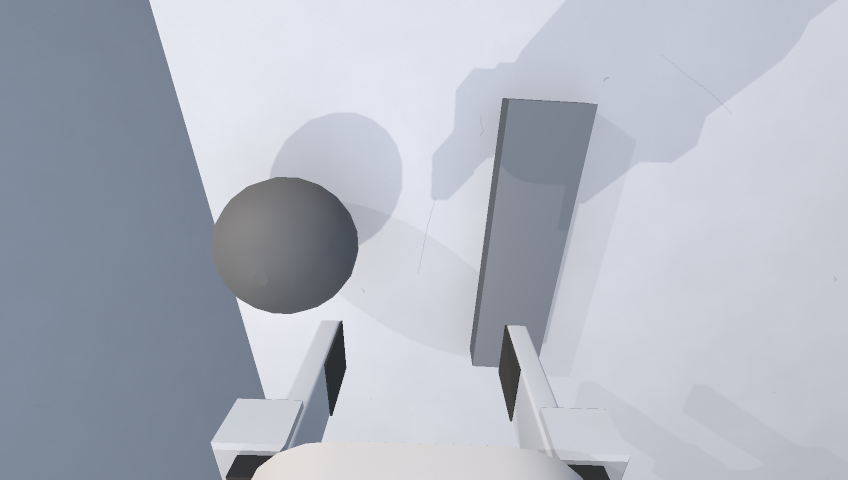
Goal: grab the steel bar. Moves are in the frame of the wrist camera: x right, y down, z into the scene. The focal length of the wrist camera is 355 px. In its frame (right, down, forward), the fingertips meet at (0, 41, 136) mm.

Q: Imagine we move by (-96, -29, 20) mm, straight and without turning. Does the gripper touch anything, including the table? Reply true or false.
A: true
